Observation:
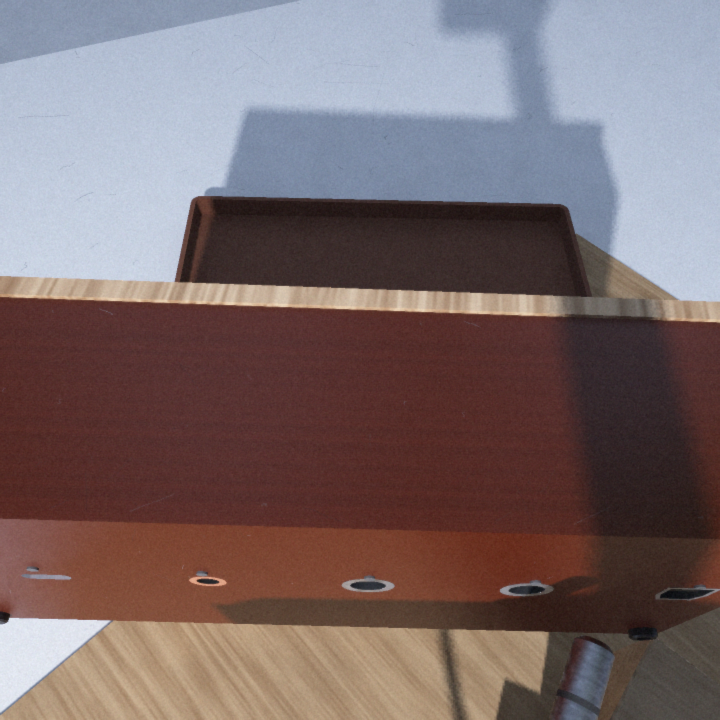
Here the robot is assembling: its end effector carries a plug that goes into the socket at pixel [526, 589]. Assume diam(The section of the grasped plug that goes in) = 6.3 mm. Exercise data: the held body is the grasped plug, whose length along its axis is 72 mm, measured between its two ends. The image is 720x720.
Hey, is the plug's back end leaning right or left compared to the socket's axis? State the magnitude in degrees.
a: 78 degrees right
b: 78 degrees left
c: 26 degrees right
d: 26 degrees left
d

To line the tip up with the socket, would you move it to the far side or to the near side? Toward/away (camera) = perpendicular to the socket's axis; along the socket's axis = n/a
far side

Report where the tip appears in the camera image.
(595, 642)

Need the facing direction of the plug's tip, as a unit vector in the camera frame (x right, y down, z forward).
[0.46, -0.77, 0.44]

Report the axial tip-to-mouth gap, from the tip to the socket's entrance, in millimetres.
11.5 mm

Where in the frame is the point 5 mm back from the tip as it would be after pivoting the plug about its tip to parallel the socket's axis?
(601, 677)

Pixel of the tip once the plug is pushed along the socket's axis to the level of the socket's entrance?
(582, 568)
